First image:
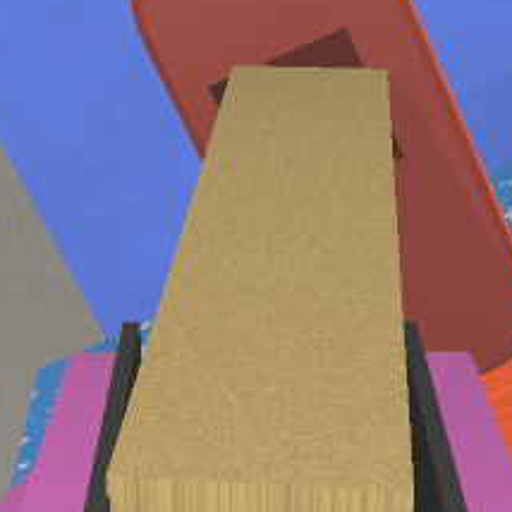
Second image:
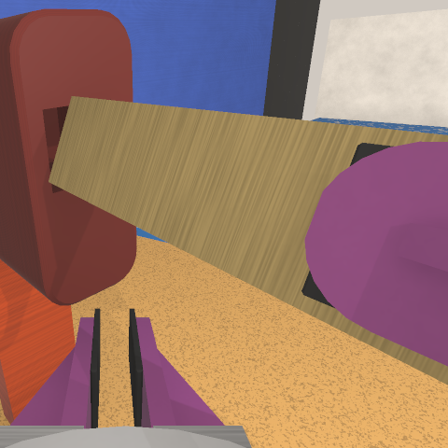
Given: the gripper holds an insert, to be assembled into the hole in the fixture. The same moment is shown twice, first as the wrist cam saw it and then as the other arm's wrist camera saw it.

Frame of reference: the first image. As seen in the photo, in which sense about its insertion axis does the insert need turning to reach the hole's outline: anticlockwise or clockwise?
anticlockwise
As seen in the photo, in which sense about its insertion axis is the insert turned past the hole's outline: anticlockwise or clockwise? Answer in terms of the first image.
clockwise
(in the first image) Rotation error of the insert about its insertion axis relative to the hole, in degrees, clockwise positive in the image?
+24
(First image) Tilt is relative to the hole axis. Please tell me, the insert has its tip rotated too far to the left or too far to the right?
Too far to the right.
